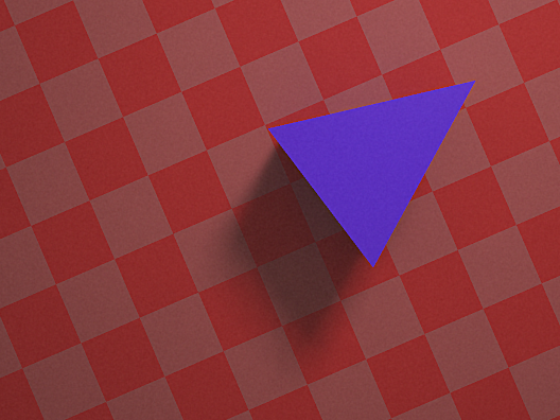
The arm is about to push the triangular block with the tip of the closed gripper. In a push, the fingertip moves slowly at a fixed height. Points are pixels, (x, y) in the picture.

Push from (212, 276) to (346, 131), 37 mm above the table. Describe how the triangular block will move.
It slides, and turns clockwise by about 35° (seen from above).
